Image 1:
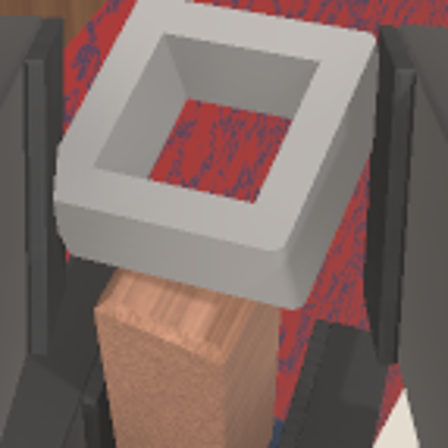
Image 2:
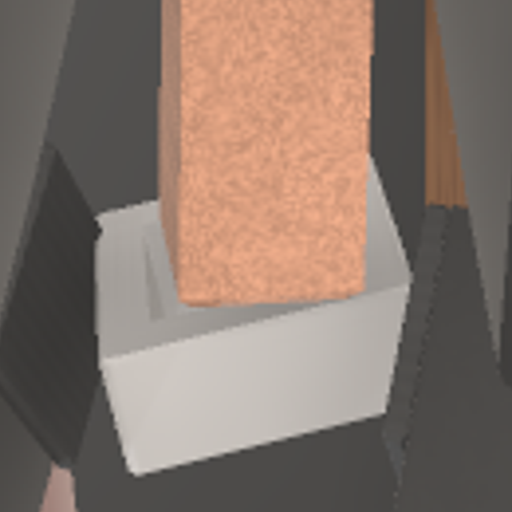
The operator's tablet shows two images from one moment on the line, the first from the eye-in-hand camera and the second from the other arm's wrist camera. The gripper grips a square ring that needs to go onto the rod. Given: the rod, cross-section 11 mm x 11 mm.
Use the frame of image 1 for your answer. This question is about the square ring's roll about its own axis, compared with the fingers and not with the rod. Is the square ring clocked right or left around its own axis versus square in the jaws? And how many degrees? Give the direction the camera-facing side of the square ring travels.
Left, 22°

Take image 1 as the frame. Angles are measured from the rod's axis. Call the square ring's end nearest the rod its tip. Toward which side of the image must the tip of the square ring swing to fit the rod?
Left

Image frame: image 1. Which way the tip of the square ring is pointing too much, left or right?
It points too much to the right.

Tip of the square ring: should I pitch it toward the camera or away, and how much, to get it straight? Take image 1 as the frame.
Away, 6°

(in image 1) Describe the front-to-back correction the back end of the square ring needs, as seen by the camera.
Leaning toward the camera

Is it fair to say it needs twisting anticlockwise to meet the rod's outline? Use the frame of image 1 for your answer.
No

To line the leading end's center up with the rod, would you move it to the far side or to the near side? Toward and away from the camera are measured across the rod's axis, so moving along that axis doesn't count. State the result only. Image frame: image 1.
Near side

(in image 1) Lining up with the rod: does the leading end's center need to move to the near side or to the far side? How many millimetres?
Near side, 7 mm
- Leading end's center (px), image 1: (230, 178)
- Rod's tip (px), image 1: (189, 273)
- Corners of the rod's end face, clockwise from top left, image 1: (162, 203), (268, 247), (217, 345), (109, 298)
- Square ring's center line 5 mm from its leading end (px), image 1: (216, 139)
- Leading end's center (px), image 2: (242, 247)
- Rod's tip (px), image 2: (258, 267)
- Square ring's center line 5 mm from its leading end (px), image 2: (259, 313)
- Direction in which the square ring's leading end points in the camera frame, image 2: [-0.22, -0.94, -0.27]
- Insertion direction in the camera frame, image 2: [0.02, -0.97, -0.24]
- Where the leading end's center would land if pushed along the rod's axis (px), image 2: (243, 212)
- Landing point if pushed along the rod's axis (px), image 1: (230, 194)

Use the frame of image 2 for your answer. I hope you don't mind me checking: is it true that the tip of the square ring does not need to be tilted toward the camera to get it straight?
Yes

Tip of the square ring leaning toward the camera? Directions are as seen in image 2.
Yes

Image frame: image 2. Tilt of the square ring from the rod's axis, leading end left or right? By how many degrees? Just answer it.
Left, 13°
